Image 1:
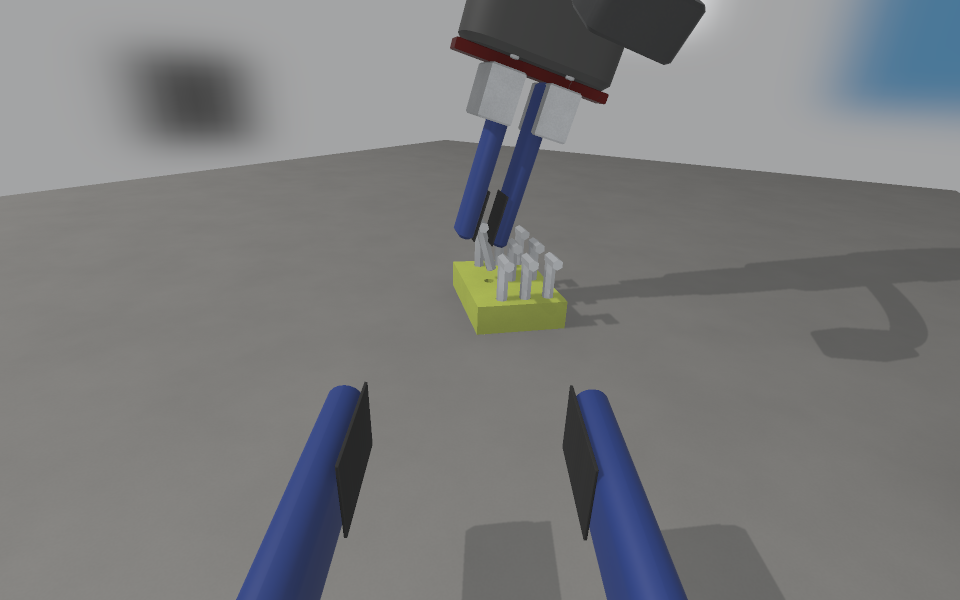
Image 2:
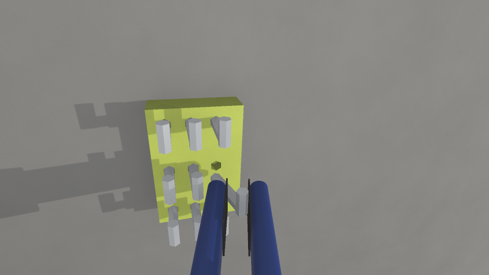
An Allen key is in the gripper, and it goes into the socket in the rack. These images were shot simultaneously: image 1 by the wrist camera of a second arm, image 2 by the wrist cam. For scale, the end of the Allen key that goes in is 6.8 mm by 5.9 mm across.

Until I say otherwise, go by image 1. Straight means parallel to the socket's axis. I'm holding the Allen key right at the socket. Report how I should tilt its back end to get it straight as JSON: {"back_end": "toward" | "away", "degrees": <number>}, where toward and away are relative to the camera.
{"back_end": "away", "degrees": 4}
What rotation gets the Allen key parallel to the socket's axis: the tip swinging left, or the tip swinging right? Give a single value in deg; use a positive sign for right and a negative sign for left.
-16
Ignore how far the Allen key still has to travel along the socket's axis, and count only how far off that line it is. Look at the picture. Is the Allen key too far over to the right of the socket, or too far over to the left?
right
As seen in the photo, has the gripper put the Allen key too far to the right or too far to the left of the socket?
It has put it too far to the right.
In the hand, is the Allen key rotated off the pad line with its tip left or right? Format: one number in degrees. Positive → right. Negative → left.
32
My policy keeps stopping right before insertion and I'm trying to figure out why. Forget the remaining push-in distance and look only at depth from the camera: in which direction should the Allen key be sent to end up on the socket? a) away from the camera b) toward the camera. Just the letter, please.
b
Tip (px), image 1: [491, 269]
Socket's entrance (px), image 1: [489, 280]
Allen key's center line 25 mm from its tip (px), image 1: [482, 234]
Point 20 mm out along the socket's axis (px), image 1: [490, 251]
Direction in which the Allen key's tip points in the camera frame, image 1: [0.24, 0.87, 0.44]
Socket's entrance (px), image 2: [216, 165]
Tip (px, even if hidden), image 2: [214, 177]
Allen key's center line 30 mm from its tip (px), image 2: [239, 205]
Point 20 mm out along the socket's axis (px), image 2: [222, 183]
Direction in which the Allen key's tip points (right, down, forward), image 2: [-0.54, -0.39, 0.75]
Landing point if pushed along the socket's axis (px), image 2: [212, 171]
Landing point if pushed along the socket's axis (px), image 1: [490, 278]
